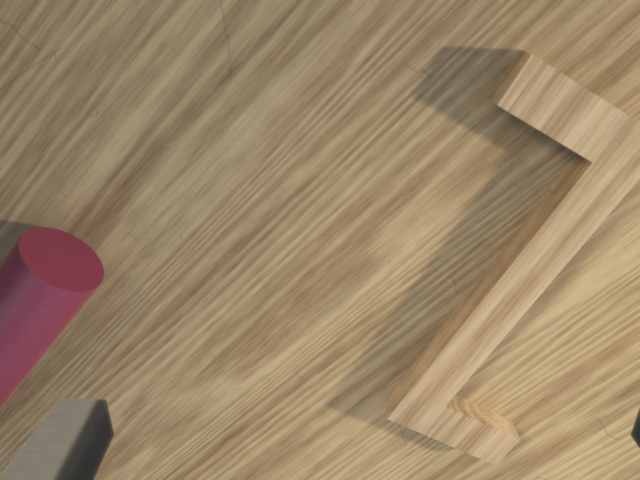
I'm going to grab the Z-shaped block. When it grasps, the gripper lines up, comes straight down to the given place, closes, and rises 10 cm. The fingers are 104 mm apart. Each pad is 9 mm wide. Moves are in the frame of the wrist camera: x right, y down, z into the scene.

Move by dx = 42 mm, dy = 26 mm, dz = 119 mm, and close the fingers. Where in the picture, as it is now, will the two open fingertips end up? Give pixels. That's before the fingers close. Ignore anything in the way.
[321, 386] and [570, 386]

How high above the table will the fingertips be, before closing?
14 mm

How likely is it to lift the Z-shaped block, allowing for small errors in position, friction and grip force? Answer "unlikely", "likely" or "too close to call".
unlikely
